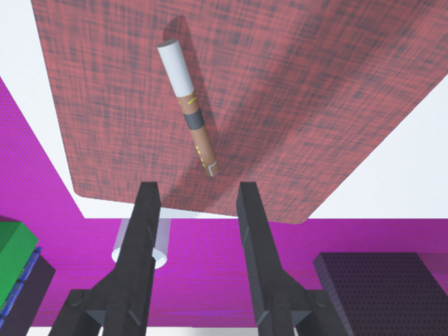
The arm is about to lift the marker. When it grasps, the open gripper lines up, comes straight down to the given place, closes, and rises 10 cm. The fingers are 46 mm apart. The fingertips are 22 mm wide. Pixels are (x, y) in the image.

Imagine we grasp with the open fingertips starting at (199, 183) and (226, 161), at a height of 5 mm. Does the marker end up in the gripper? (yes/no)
no
